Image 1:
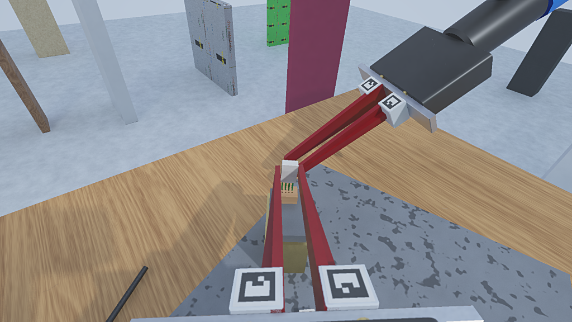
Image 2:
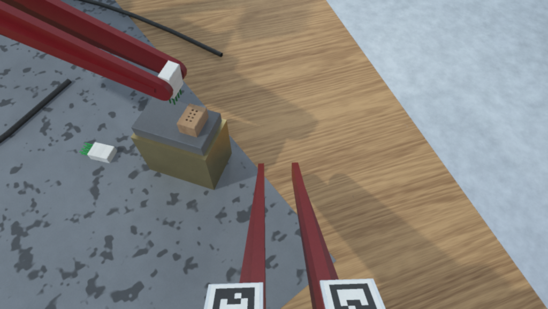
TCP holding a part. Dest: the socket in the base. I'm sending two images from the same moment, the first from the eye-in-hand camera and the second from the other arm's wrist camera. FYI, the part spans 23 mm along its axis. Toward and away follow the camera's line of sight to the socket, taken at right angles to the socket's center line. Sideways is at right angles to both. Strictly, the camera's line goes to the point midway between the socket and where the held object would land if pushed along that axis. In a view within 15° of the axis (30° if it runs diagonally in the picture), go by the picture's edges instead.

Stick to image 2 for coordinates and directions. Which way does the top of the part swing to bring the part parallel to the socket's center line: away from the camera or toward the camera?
Away
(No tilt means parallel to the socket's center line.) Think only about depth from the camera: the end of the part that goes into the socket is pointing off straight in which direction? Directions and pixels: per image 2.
Away from the camera
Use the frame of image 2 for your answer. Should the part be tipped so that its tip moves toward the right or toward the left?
Its tip should move toward the right.
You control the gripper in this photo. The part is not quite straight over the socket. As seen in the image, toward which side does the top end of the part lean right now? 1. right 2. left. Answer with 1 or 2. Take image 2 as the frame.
1
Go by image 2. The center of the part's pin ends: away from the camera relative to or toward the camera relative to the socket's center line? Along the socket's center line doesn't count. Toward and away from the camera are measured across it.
Away
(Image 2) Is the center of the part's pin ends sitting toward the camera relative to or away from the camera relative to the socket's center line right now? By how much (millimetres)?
Away, 5.7 mm
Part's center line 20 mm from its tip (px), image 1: (289, 166)
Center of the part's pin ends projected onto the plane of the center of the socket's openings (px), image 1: (286, 198)
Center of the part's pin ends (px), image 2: (175, 98)
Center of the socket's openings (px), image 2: (191, 115)
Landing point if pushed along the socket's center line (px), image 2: (180, 110)
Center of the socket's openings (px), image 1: (287, 190)
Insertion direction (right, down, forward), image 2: [-0.03, 0.53, 0.85]
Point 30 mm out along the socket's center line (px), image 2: (180, 77)
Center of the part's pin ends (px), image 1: (286, 188)
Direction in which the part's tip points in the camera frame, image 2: [-0.12, 0.44, 0.89]
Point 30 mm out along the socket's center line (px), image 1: (289, 162)
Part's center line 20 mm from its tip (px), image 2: (169, 74)
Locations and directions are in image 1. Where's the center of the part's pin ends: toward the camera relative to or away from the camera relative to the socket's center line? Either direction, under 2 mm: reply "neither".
Toward
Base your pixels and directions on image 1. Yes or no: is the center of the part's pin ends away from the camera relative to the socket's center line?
No
